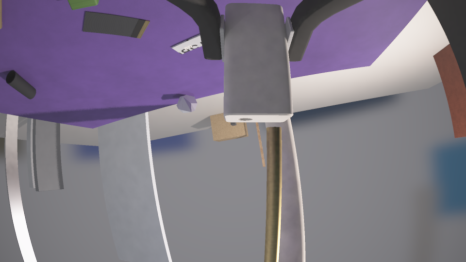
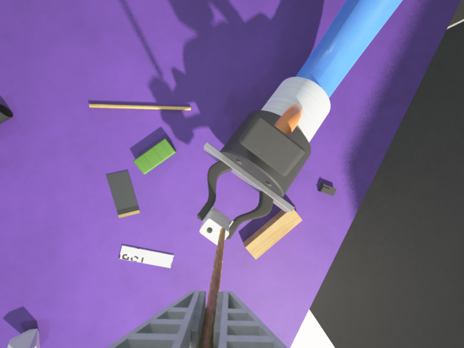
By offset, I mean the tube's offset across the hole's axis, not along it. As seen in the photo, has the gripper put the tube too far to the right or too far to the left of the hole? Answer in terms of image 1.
It has put it too far to the right.
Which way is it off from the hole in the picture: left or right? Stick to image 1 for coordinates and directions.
Right
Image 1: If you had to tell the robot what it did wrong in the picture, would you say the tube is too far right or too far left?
I'd say it's too far right.
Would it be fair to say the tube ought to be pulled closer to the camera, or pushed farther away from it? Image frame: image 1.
pushed
